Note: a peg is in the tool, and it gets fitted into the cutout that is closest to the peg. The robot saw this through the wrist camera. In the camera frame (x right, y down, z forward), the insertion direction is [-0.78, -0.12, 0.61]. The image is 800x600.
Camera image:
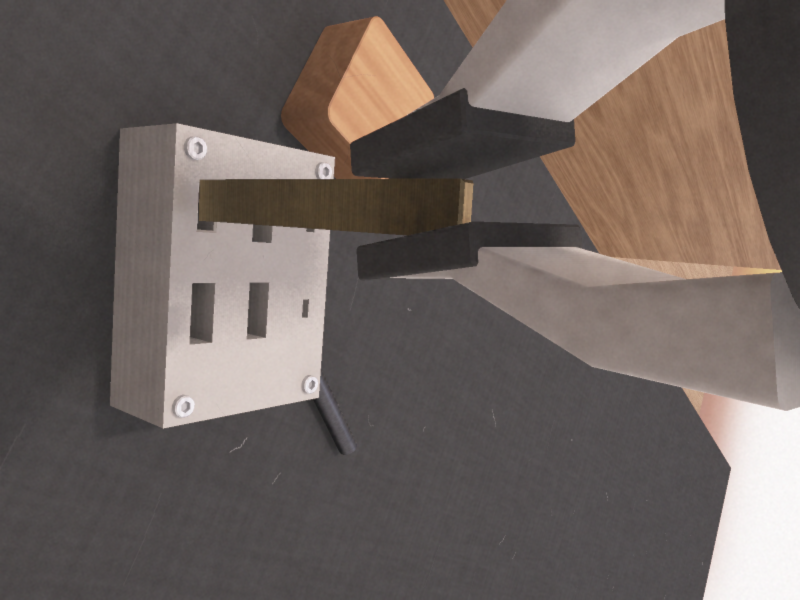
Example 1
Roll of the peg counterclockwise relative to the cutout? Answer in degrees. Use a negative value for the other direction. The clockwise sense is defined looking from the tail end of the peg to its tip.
2
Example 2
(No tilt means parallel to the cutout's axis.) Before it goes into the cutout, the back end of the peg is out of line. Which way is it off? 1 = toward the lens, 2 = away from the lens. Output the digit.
1
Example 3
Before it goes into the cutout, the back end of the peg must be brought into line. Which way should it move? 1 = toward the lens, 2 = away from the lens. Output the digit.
2
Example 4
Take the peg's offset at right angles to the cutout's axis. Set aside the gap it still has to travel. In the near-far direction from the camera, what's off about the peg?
It's too near the camera.
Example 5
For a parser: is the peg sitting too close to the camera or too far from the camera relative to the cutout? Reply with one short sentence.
It is too close to the camera.
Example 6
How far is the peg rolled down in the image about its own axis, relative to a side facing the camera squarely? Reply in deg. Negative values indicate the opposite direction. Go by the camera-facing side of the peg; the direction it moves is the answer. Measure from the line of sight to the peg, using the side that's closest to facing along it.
-2
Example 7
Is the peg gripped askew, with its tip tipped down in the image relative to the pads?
No
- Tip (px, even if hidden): [204, 200]
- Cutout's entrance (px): [207, 207]
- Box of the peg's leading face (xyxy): [199, 181, 208, 218]
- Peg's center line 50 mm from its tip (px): [333, 205]
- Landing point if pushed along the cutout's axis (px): [194, 200]
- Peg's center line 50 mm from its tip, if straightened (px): [340, 205]
